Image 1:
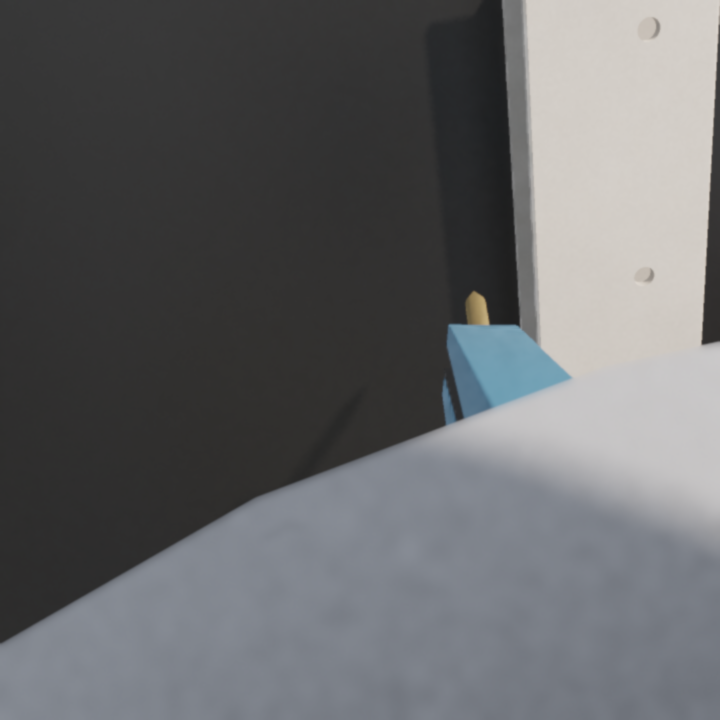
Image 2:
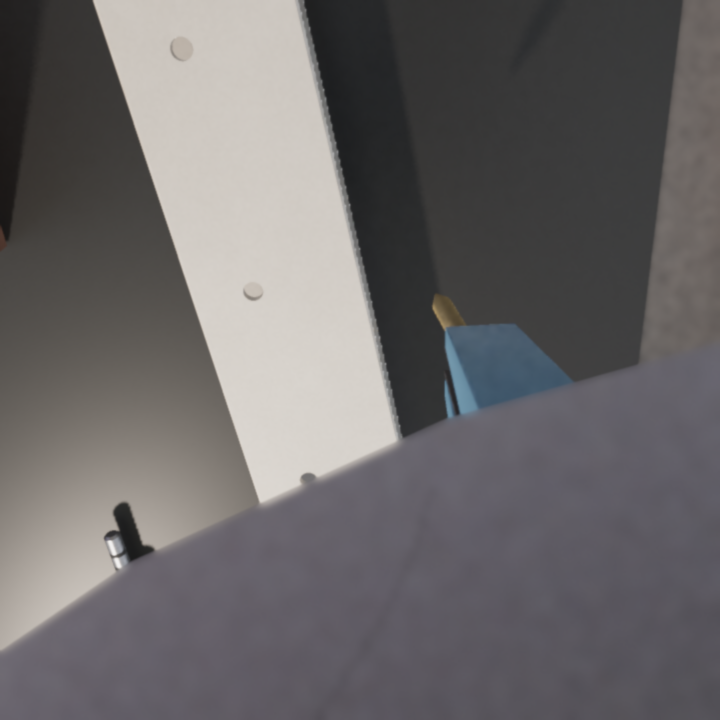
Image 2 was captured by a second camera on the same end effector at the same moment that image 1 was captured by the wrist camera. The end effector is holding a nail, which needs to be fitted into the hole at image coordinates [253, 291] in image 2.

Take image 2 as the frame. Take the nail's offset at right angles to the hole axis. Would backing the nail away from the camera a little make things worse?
No
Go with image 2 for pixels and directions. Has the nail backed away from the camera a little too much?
No
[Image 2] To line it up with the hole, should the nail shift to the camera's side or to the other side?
the other side
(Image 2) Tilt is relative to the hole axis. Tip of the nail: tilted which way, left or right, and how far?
6° to the left
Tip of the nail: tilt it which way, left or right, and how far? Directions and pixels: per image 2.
6° to the right
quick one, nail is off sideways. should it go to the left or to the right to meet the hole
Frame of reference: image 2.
to the left
